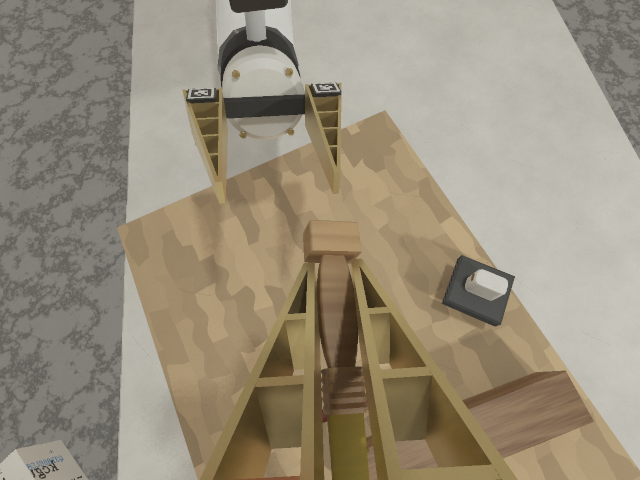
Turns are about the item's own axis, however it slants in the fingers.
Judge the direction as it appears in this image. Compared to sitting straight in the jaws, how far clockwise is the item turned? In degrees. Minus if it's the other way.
17.5
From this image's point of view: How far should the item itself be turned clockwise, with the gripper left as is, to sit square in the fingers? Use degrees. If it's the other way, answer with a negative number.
-17.5
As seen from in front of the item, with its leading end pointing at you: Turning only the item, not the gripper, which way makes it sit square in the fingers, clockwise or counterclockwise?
clockwise
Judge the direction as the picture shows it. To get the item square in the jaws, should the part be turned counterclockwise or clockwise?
counterclockwise
